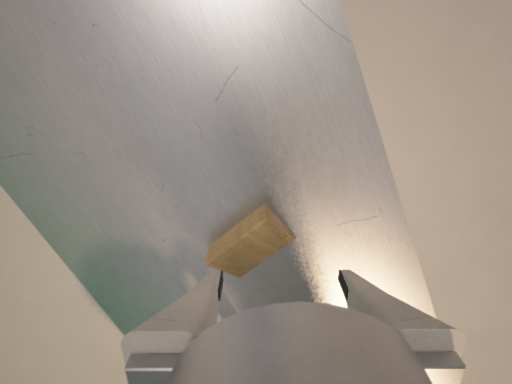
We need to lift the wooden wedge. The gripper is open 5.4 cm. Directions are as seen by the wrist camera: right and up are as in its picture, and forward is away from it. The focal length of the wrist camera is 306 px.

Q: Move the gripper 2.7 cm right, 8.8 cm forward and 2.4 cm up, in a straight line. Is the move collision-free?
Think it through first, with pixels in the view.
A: Path of the gripper's tip: (280, 274) to (306, 211)
Height above the table: 8.8 cm to -0.2 cm
After 6.8 cm, a finger hits the wooden wedge at (260, 221).
Answer: No.

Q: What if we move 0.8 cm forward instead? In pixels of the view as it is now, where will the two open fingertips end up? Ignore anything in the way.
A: (224, 270) and (333, 269)

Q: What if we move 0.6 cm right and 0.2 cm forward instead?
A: (235, 274) and (348, 273)

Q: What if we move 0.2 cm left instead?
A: (218, 275) and (333, 274)

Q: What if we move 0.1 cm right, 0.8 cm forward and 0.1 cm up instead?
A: (226, 268) and (335, 267)
